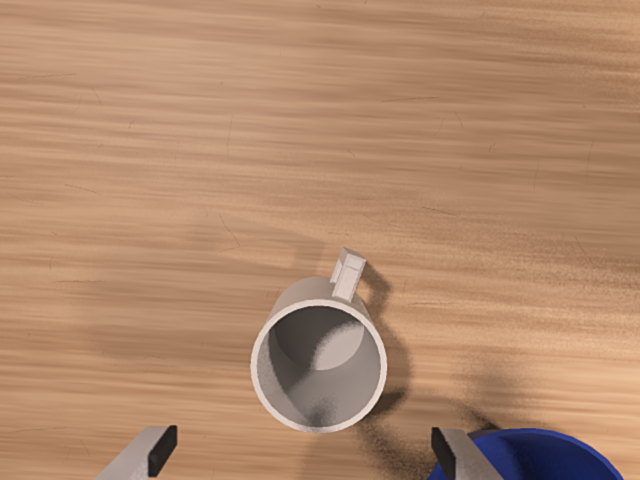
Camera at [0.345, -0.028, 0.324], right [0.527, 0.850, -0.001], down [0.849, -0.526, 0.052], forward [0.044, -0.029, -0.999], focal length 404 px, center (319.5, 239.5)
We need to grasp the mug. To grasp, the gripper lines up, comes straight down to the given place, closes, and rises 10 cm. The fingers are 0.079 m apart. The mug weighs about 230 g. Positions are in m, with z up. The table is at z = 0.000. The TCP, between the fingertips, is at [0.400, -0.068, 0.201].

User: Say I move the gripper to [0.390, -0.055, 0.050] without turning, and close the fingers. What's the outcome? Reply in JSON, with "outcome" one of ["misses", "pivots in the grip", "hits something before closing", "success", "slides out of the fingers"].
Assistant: {"outcome": "success"}

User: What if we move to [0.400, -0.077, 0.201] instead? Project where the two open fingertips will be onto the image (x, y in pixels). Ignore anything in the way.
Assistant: [154, 448] and [405, 450]

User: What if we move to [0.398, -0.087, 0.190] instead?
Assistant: [141, 441] and [372, 443]

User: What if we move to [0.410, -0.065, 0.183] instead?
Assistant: [218, 427] and [439, 429]

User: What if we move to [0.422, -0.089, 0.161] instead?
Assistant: [201, 453] and [390, 454]

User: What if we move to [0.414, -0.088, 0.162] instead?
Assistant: [189, 437] and [381, 438]

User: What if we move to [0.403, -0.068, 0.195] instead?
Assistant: [190, 433] and [431, 435]

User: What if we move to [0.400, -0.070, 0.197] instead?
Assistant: [177, 430] and [421, 432]
